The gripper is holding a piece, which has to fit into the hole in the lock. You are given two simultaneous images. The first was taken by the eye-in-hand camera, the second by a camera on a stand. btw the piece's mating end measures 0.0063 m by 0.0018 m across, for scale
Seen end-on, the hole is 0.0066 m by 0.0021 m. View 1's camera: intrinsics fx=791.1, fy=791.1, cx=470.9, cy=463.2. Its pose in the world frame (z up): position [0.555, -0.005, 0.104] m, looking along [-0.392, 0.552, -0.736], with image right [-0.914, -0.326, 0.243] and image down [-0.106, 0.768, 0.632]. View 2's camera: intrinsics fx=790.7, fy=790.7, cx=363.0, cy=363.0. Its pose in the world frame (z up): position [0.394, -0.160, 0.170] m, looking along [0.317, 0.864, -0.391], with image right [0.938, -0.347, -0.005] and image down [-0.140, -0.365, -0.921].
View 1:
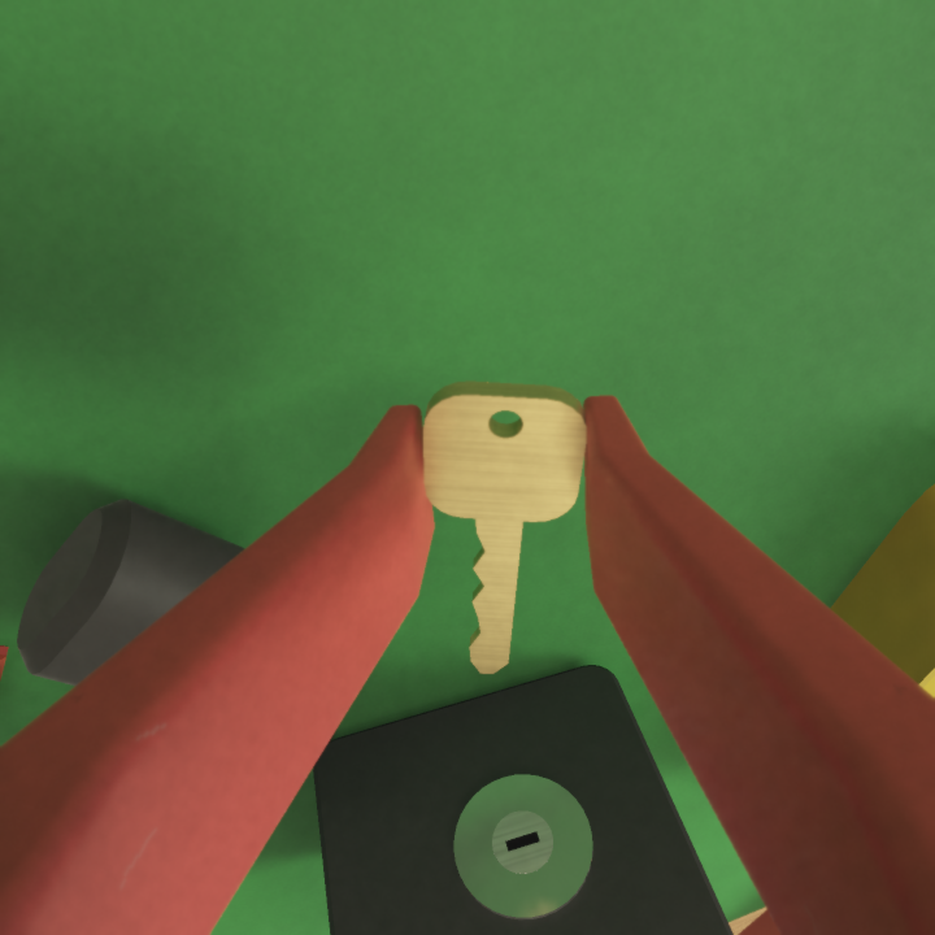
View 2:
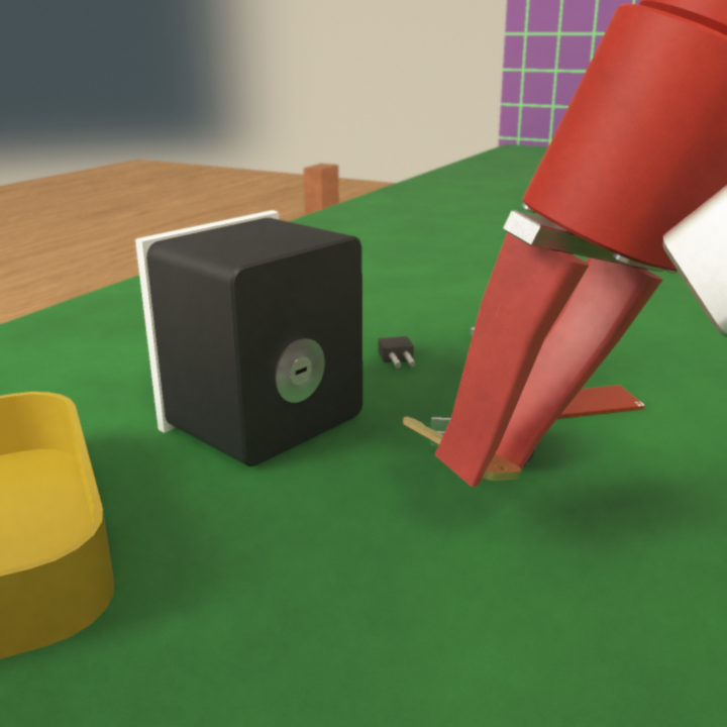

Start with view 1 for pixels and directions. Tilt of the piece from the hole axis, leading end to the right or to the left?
Left

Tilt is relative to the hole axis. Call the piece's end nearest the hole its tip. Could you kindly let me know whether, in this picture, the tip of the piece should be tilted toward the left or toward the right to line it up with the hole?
The tip should be tilted toward the right.

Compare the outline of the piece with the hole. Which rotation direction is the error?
Clockwise

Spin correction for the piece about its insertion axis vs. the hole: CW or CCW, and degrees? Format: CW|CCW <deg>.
CCW 16.9

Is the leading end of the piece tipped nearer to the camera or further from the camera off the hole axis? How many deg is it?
1.3° nearer

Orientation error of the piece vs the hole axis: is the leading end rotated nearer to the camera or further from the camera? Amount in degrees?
1.3° nearer

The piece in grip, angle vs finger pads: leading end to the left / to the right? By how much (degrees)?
7.3° left

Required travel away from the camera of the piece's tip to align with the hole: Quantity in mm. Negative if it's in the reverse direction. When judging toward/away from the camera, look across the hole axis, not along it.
-3

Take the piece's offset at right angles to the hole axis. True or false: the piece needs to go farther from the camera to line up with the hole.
False
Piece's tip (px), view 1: (486, 669)
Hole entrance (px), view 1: (522, 841)
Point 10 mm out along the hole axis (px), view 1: (518, 819)
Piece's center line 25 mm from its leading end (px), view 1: (495, 557)
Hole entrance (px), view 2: (301, 370)
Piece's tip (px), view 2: (405, 418)
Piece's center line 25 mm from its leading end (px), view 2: (450, 444)
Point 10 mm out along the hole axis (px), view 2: (317, 377)
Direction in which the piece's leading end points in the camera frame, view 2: [-0.61, -0.31, 0.73]
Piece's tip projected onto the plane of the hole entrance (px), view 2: (301, 377)
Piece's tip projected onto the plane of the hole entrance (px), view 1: (517, 826)
